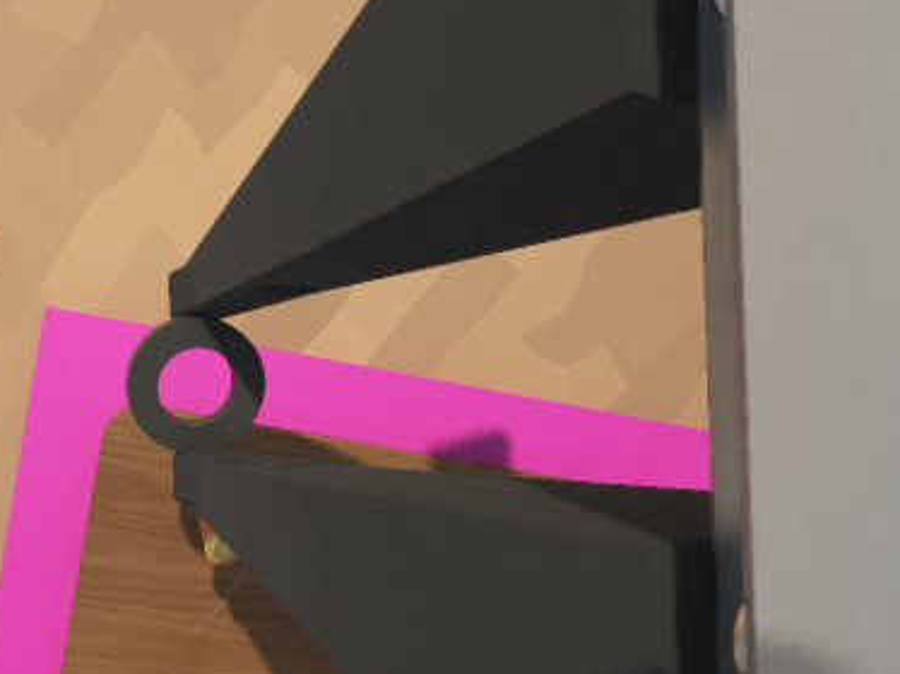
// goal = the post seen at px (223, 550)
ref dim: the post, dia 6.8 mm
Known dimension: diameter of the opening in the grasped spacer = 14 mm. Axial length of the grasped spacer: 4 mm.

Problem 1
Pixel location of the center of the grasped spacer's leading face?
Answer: [193, 382]

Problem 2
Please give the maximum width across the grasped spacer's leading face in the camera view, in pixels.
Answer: 136 px

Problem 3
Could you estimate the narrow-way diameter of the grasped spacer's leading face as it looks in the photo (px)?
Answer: 130 px

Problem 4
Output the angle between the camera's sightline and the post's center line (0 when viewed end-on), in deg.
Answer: 17.2°

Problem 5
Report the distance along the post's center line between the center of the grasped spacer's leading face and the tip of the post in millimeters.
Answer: 6 mm

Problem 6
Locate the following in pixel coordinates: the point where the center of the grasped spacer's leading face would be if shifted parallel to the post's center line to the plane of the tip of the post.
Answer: [192, 380]

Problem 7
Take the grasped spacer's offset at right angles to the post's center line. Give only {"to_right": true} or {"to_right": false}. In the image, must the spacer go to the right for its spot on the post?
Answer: {"to_right": true}

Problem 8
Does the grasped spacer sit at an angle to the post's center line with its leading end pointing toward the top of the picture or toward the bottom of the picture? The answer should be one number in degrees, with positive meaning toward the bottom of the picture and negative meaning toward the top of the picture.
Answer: -9.4

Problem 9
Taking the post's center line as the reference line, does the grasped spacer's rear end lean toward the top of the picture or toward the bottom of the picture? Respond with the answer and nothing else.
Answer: down

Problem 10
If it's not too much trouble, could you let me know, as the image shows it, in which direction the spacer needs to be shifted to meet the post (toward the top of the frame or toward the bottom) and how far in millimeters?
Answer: Toward the bottom of the frame, 33 mm

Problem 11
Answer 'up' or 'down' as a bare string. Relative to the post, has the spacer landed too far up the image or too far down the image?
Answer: up

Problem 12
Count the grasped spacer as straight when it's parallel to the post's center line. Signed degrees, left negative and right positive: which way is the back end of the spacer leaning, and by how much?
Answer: +7.7°

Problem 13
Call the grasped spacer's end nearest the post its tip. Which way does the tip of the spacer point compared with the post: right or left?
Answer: Left

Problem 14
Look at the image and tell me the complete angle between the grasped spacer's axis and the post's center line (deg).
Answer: 12.1°
